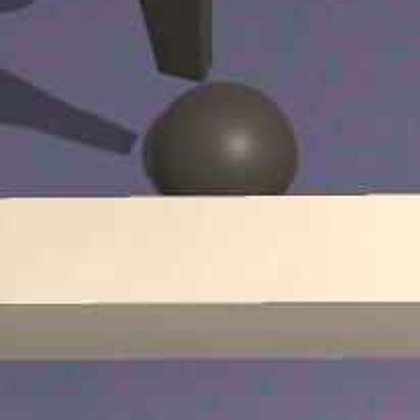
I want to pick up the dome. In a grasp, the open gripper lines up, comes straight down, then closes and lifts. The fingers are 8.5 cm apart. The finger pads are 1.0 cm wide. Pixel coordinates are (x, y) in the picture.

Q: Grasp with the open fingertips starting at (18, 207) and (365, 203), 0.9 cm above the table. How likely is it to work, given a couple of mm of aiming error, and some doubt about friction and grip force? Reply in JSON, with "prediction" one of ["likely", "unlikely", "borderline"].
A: {"prediction": "unlikely"}
